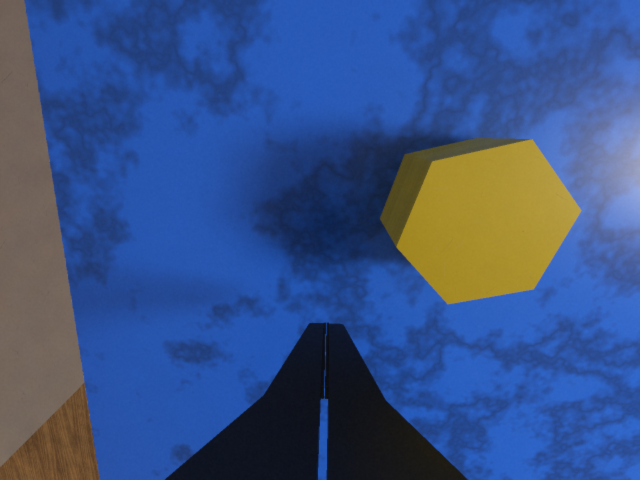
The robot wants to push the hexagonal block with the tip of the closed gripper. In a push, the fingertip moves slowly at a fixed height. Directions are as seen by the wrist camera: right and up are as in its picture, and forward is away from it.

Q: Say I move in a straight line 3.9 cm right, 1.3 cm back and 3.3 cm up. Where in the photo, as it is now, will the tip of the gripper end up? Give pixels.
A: [445, 239]

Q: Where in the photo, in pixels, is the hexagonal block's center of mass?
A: [463, 215]

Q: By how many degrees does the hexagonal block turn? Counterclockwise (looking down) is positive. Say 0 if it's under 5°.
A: 0

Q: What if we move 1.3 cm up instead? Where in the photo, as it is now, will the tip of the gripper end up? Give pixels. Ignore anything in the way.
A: [326, 292]

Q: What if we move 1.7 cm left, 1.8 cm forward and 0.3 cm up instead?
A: [285, 308]

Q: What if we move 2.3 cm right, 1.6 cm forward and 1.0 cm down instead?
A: [378, 339]

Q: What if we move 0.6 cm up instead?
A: [326, 311]

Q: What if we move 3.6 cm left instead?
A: [230, 327]

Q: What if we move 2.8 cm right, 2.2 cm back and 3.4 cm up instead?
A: [421, 235]
